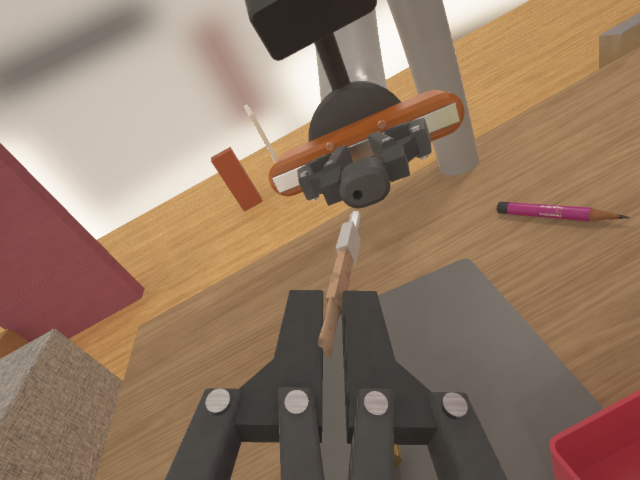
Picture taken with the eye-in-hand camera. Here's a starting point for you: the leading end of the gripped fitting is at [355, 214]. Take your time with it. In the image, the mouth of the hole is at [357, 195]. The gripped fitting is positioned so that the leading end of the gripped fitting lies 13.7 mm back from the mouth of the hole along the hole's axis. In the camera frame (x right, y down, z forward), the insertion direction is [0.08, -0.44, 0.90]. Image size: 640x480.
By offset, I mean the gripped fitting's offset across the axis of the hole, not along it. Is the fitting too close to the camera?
No.
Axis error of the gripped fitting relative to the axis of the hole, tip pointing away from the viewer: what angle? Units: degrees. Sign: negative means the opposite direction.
-5
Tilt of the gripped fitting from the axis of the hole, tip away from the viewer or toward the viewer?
Toward
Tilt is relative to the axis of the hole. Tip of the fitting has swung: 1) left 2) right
2
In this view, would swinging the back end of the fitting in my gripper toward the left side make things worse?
Yes
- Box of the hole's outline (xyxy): [352, 190, 362, 199]
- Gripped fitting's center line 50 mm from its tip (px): [335, 302]
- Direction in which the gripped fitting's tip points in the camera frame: [0.19, -0.52, 0.83]
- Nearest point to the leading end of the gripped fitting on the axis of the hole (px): [358, 206]
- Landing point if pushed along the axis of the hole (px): [355, 202]
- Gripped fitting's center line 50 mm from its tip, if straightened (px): [358, 288]
